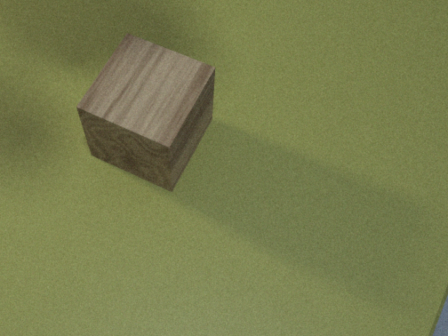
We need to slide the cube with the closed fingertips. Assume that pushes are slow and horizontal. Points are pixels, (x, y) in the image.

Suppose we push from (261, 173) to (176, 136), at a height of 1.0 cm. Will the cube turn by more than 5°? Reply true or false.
false
